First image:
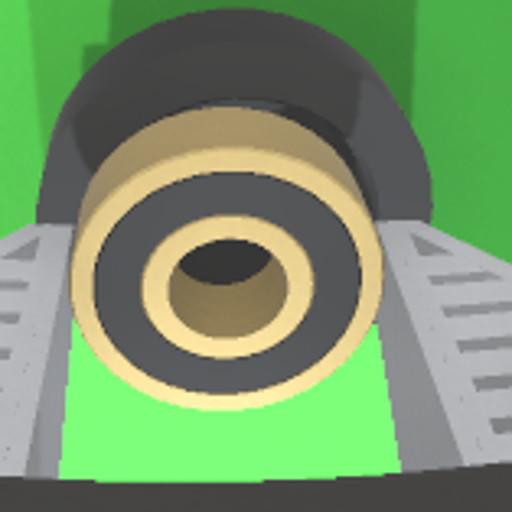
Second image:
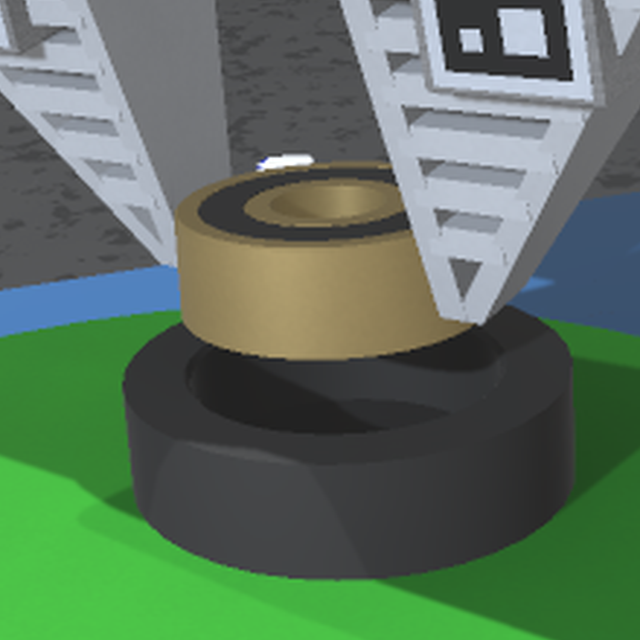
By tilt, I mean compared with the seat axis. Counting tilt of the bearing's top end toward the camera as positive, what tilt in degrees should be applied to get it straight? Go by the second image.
2°

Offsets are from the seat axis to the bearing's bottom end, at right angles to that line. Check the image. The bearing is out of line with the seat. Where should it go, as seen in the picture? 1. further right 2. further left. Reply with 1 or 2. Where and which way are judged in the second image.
1

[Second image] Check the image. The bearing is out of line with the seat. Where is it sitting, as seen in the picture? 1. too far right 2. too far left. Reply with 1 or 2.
2

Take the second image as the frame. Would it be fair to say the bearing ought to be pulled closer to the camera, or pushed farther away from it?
pulled

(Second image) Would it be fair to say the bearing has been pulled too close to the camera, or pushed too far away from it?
pushed

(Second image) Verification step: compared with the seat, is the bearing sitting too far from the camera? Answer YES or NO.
YES
